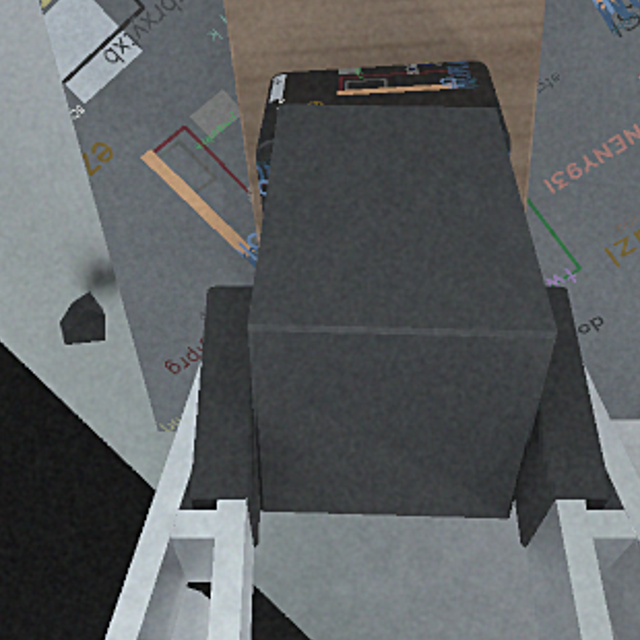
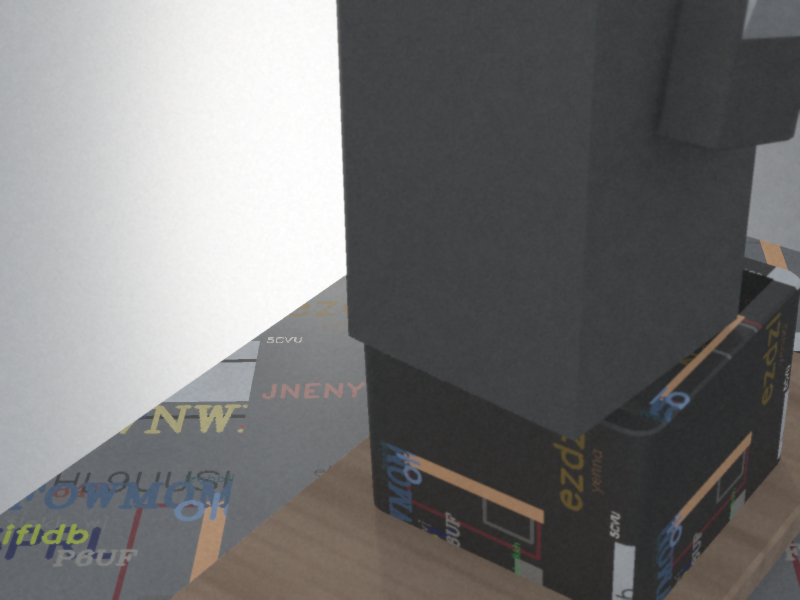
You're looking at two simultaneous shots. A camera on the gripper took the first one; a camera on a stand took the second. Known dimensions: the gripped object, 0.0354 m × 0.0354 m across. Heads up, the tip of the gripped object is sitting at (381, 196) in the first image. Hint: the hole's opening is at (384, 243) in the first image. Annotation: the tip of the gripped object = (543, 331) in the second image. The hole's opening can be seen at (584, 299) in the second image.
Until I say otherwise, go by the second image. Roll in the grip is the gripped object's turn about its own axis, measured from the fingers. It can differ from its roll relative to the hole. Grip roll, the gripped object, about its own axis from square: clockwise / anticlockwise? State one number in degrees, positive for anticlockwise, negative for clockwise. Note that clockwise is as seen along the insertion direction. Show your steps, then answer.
Across its tip, its midline runs from (441, 288) to (656, 378)
Square in the fingers, that would run from (442, 288) to (656, 378)
So it's rolled about 0°
Answer: 0
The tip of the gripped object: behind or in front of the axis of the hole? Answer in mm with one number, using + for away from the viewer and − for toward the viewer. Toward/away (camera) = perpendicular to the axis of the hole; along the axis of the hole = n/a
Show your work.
The second image: tip at (543, 331), hole at (584, 299)
The first image: tip at (381, 196), hole at (384, 243)
Let g be the gap along the axis, d the offset away from the second image's camera, and s the offset to the right in the second image
s ≈ -5.2 mm
In the second image it looks -4.2 mm out along the axis: 0.85 g + 0.53 d + 0.01 s = -4.2
In the first image it looks -0.2 mm across the axis (right is positive): 0.51 d - 0.86 s = -0.2
Solving: g = 0.8 mm, d = -9.2 mm
Answer: -9.2
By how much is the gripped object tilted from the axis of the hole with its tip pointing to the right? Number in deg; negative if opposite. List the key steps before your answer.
Tip at (543, 331)
30 mm back along its center line: (551, 114)
If it were straight, that would be at (546, 118)
The difference has a component of 5.0 px to the right
At about 8.52 px/mm, that's 5.0 / 8.52 = 0.6 mm
Its back end leans asin(0.6 / 30) = 1° that way, so its tip points to the left
Answer: -1
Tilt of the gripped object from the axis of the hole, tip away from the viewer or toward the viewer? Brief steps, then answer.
If it were straight, the gripped object would be seen about 57° from end-on
It's seen about 59° from end-on
Its back end leans 59 - 57 = 2° away from the viewer, so its tip points toward the viewer
Answer: Toward
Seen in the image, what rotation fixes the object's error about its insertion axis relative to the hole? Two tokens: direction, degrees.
anticlockwise 5
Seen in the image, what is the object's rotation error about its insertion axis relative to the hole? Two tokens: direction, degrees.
clockwise 5
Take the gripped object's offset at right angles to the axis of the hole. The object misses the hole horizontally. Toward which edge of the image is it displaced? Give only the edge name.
left
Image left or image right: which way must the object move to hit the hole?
Image right
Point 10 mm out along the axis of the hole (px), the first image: (385, 274)
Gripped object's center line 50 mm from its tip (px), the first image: (390, 400)
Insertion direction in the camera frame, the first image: [0.04, -0.63, 0.78]
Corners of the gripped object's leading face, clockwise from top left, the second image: (354, 339), (520, 242), (730, 322), (573, 440)
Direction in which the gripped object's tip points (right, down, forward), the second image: [0.02, 0.86, 0.50]
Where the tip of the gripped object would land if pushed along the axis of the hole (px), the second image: (543, 337)
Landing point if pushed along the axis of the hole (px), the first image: (380, 193)
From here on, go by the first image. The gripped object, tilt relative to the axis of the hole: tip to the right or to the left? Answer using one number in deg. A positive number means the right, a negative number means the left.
0
